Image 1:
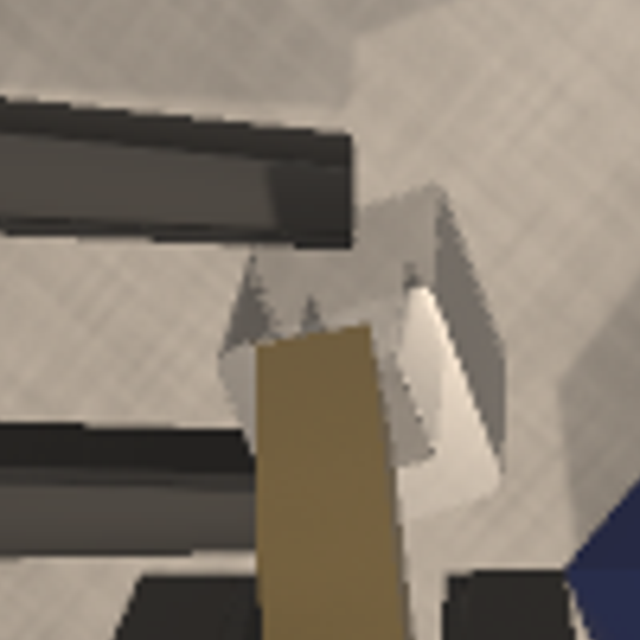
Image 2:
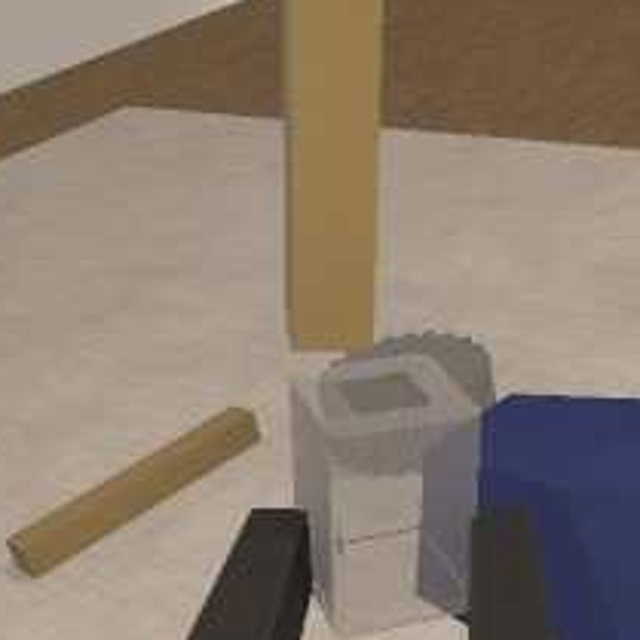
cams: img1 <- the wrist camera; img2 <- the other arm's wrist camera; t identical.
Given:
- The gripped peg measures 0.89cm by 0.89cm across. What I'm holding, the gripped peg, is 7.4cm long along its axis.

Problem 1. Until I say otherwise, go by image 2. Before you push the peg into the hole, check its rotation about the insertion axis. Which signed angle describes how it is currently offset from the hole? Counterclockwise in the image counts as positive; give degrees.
-10°
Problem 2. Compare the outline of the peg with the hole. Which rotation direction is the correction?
Counterclockwise
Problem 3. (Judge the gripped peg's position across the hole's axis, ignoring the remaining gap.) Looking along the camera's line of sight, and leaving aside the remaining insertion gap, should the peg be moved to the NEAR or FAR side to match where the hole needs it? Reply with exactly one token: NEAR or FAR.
FAR
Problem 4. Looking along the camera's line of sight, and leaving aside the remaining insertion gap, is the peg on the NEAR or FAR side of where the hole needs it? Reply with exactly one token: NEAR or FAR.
NEAR
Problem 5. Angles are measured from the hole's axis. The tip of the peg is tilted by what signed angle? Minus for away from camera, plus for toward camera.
+6°
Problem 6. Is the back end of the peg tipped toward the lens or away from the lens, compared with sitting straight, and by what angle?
Away from the lens, 6°
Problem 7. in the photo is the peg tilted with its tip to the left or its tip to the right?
left
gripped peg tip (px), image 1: [323, 387]
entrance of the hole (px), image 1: [360, 423]
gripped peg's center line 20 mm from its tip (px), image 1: [330, 498]
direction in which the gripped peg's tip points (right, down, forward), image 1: [-0.09, -0.52, 0.85]
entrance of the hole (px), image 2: [382, 392]
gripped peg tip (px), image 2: [328, 338]
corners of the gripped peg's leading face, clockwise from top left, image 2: [285, 327], [361, 326], [373, 351], [293, 352]
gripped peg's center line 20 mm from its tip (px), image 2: [330, 155]
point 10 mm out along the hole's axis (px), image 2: [382, 313]
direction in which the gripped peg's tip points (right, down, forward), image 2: [-0.05, 0.88, 0.48]
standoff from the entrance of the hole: 7.8 mm
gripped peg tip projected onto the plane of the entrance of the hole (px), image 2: [330, 400]
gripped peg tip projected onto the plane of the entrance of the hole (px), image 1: [330, 351]
